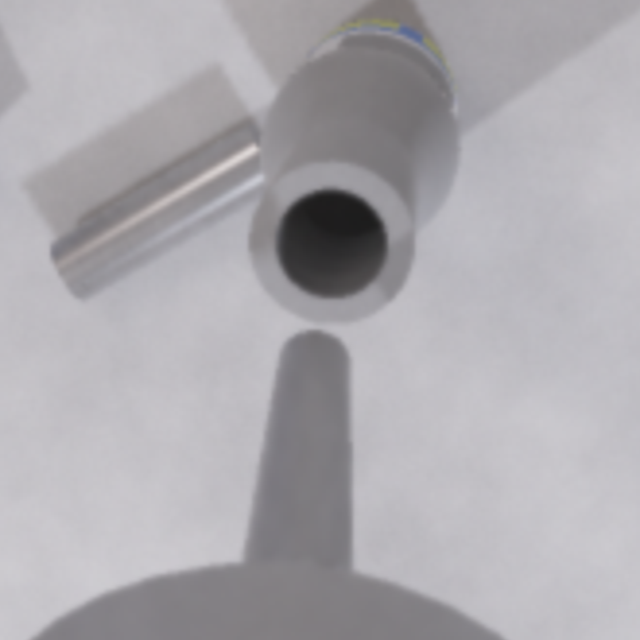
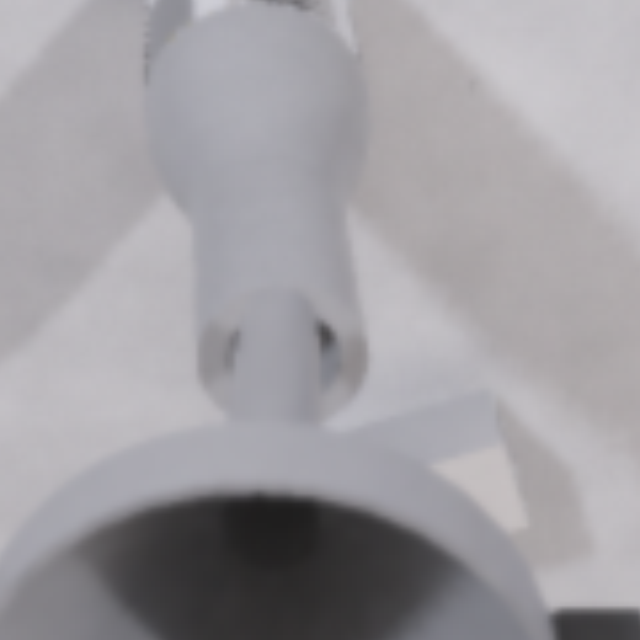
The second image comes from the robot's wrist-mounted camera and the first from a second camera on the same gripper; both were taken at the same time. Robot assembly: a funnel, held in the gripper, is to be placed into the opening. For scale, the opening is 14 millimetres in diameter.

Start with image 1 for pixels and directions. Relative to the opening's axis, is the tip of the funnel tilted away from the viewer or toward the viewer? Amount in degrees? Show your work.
Tip at (314, 362)
50 mm back along its center line: (294, 611)
If it were straight, that would be at (270, 537)
The difference has a component of 67.9 px away from the viewer
At about 10.23 px/mm, that's 67.9 / 10.23 = 6.6 mm
Its tail end leans asin(6.6 / 50) = 8° that way, so its tip points toward the viewer
Final answer: 8° toward
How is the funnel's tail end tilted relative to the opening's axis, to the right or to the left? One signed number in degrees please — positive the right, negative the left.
+4
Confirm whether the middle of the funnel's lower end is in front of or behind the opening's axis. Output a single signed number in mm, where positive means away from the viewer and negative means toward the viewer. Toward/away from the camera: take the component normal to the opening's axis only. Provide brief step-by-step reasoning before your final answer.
Image 1: tip at (314, 362), opening at (331, 244)
Image 2: tip at (279, 321), opening at (283, 359)
Let g be the gap along the axis, d the offset away from image 1's camera, and s the offset to the right in image 1
s ≈ 1.8 mm
In image 1 it looks 13.9 mm out along the axis: 0.24 g + 0.97 d - 0.02 s = 13.9
In image 2 it looks -4.2 mm out along the axis: 0.52 g - 0.85 d - 0.13 s = -4.2
Solving: g = 11.3 mm, d = 11.6 mm
Final answer: +11.6
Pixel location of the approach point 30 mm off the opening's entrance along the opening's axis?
(311, 310)
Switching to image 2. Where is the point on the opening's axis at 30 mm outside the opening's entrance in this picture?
(297, 503)
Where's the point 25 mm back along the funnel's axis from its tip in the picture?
(275, 414)
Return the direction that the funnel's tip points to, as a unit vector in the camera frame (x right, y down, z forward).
[0.07, -0.54, 0.84]
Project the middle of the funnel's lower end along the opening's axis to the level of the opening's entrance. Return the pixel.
(274, 273)
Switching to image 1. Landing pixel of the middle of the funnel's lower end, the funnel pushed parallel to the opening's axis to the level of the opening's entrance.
(321, 335)
